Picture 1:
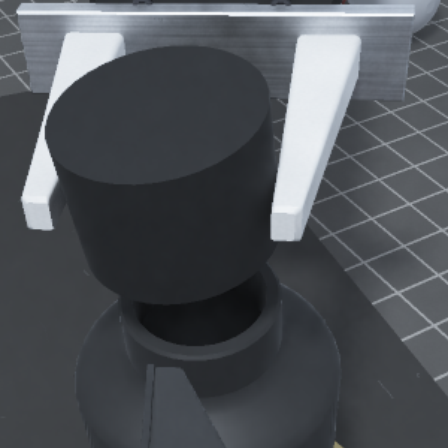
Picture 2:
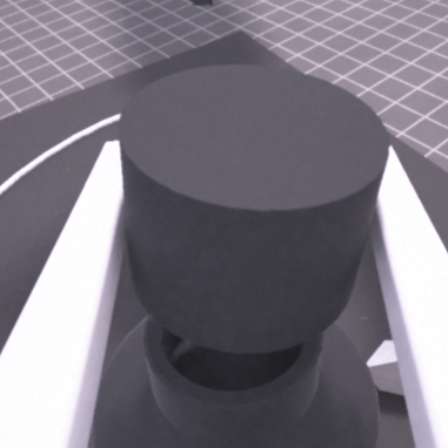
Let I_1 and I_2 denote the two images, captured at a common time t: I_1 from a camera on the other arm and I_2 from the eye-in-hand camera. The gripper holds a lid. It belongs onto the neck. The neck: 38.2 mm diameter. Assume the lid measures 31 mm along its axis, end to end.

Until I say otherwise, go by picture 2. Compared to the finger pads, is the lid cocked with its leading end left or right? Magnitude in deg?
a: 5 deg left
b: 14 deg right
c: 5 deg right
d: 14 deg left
a

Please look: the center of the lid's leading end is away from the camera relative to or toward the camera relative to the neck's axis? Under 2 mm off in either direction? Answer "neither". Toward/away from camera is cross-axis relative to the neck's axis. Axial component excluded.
neither

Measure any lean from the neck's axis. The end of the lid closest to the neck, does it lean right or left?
It leans left.

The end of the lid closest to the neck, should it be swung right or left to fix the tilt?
It should be swung right.
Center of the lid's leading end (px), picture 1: [182, 231]
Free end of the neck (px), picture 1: [199, 294]
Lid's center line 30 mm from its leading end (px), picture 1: [156, 112]
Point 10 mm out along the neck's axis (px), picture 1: [196, 263]
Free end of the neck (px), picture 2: [233, 323]
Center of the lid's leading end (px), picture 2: [243, 258]
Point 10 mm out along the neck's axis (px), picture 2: [232, 292]
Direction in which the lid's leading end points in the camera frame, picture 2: [-0.08, 0.81, 0.59]
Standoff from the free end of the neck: 19.4 mm
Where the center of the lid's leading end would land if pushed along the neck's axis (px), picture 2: [244, 323]
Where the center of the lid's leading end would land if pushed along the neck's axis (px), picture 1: [189, 293]
